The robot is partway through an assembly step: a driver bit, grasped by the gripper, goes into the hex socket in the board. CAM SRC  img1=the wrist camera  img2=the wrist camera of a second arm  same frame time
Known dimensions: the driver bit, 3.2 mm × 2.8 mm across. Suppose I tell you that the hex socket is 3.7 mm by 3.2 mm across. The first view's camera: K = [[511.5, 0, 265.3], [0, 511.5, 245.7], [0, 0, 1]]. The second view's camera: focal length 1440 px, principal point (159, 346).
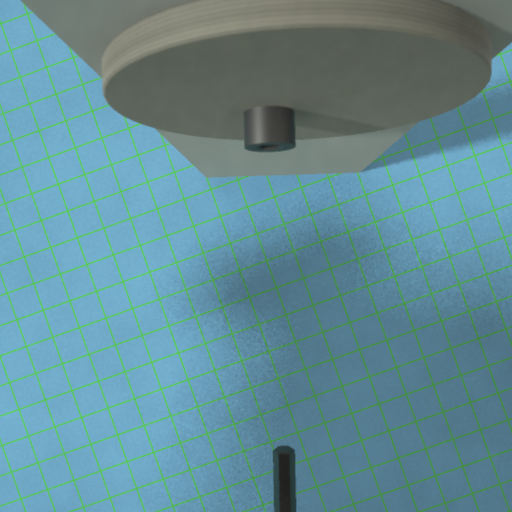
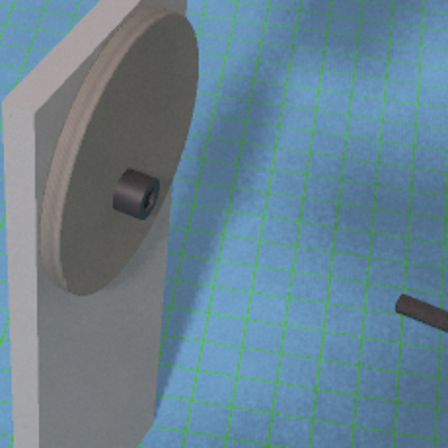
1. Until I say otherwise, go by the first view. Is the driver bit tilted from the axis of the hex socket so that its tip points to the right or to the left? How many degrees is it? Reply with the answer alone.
0 degrees
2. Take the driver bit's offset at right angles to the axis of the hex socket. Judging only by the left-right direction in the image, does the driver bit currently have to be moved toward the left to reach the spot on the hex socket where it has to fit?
Yes
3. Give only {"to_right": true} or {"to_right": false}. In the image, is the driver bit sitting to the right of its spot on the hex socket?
{"to_right": true}
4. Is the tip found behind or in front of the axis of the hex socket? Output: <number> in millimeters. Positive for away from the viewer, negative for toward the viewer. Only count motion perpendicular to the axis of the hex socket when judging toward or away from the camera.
2
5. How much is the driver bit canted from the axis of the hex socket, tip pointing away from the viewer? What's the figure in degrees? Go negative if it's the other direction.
0
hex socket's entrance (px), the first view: (270, 147)
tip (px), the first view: (283, 449)
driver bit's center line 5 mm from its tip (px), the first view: (284, 483)
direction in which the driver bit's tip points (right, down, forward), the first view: [-0.02, -1.00, 0.00]
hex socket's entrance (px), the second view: (149, 199)
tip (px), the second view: (398, 302)
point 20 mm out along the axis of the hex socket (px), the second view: (262, 243)
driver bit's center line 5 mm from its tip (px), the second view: (428, 314)
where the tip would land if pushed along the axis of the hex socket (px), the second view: (150, 206)
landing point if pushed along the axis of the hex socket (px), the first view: (274, 149)
